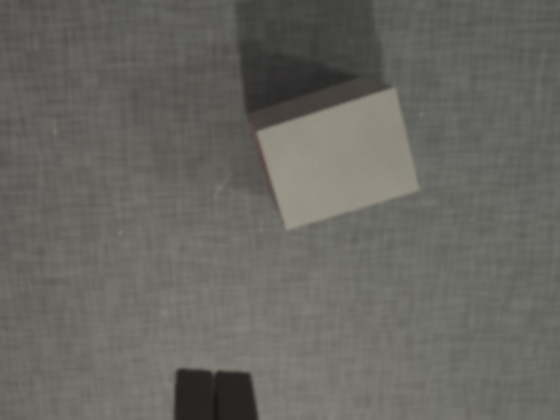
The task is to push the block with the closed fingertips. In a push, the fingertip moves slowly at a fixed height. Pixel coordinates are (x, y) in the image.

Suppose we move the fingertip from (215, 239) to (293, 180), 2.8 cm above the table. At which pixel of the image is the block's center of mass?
(325, 149)

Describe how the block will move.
It slides along with almost no turn.
